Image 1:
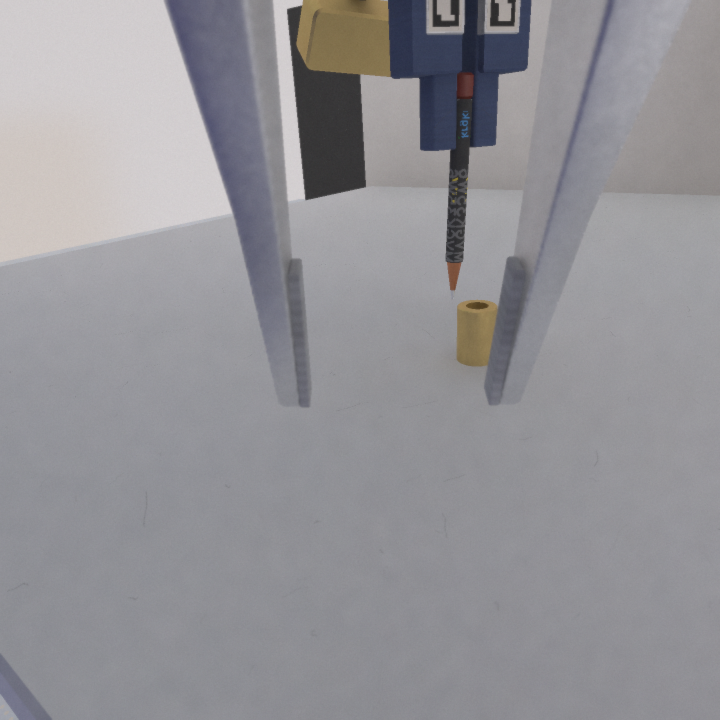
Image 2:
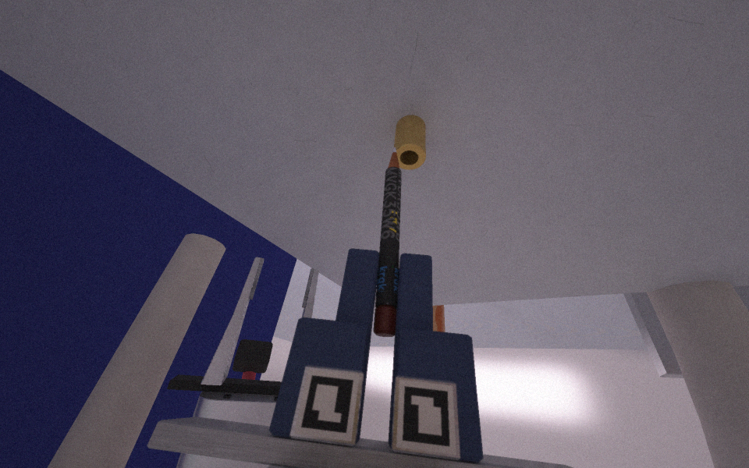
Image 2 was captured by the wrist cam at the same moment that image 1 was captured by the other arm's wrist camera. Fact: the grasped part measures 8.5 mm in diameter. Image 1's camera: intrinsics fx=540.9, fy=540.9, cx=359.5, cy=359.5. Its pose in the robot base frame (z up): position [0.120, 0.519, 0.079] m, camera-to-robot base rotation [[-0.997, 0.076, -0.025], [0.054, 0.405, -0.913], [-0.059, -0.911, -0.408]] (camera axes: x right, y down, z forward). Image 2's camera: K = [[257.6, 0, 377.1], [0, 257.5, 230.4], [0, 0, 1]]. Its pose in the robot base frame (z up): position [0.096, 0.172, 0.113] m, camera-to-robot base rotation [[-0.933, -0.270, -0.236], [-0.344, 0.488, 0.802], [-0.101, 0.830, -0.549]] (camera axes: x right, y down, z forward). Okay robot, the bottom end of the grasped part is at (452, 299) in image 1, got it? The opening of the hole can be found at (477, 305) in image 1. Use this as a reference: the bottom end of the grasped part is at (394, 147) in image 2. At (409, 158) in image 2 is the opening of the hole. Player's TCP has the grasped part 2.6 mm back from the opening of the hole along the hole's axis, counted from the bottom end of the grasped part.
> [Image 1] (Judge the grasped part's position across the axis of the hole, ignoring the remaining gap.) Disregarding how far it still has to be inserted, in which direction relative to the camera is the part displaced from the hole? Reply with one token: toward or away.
away

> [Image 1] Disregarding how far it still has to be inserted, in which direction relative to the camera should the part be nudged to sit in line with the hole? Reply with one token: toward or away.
toward

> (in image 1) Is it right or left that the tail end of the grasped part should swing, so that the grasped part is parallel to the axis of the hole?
Left

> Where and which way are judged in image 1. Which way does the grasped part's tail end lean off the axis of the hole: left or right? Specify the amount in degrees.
Right, 2°

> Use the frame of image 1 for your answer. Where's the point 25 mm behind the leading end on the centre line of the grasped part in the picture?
(454, 249)

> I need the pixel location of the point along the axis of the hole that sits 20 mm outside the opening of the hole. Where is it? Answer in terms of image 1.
(478, 265)

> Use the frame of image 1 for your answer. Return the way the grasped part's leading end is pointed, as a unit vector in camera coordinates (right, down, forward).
[0.02, 0.91, 0.42]

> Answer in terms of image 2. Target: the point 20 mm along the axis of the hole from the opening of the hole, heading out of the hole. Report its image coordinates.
(407, 182)

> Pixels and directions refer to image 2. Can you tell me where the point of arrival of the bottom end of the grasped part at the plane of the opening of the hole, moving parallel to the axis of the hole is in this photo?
(395, 144)

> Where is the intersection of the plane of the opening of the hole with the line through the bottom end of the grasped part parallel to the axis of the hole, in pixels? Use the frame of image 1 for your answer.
(452, 304)
